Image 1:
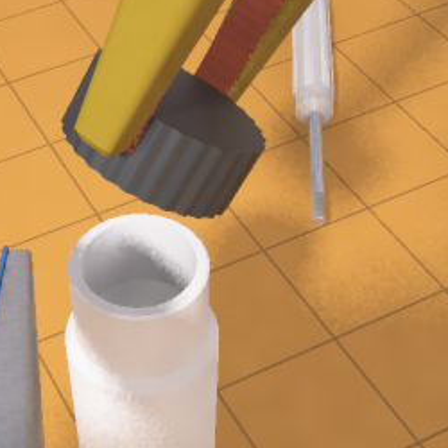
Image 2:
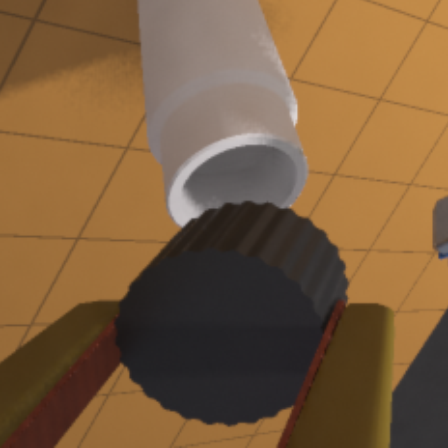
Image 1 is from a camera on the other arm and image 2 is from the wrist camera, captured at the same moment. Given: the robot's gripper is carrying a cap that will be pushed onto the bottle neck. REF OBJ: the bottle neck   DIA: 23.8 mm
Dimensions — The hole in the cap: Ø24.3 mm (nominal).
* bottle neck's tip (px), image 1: [138, 262]
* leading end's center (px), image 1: [145, 161]
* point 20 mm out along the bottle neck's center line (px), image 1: [134, 176]
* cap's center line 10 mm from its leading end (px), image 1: [177, 106]
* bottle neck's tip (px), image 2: [241, 187]
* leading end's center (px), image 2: [256, 283]
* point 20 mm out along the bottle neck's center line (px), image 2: [260, 272]
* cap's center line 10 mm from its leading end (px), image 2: [225, 332]
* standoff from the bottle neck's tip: 2.30 cm
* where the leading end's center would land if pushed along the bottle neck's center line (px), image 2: [234, 183]
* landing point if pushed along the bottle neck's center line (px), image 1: [149, 262]
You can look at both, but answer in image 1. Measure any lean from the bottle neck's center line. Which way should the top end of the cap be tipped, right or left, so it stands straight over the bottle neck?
It should be tipped left.
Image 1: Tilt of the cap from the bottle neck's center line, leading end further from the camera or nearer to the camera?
nearer
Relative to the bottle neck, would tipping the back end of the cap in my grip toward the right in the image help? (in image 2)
Yes
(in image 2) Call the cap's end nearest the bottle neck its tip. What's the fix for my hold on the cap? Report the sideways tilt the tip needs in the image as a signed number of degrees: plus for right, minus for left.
-29.2°
